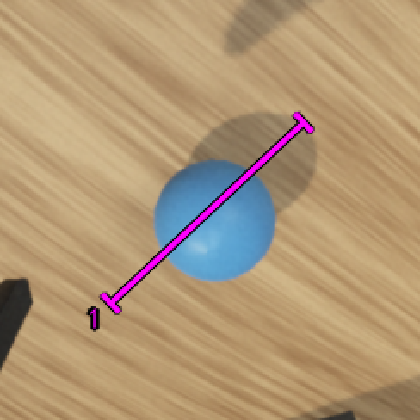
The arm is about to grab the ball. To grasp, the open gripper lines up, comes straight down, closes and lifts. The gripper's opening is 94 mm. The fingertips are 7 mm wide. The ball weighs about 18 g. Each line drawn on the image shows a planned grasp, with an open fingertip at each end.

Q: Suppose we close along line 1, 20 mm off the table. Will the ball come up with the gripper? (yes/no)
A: yes
